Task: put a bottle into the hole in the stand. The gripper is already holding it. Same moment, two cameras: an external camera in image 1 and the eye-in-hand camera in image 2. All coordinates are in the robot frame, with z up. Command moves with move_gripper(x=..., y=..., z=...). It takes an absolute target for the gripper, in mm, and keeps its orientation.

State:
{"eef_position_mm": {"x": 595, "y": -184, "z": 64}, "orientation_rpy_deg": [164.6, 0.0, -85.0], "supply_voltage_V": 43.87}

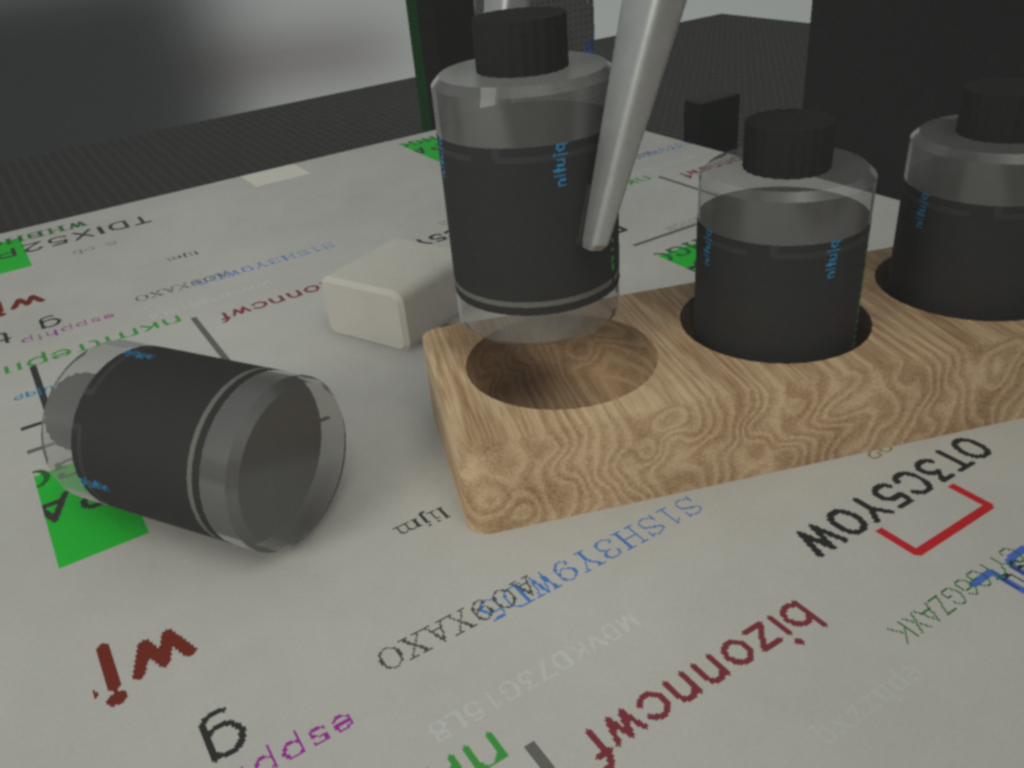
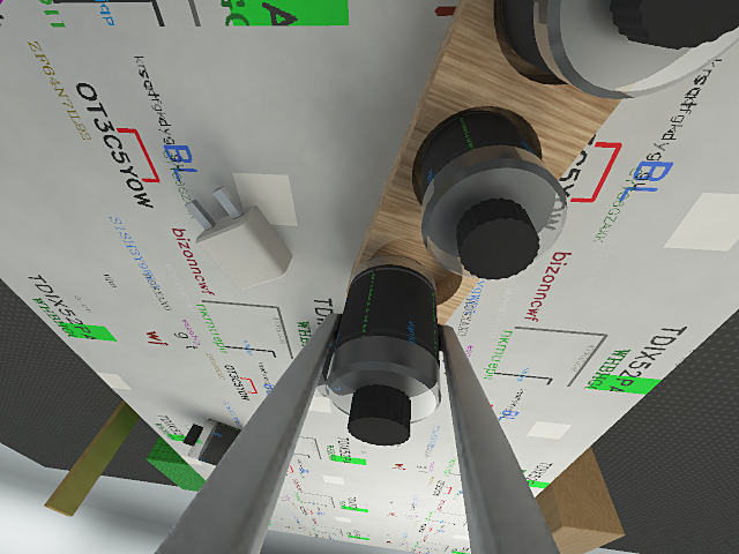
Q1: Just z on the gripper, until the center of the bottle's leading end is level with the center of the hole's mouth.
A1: move_gripper(x=595, y=-184, z=54)
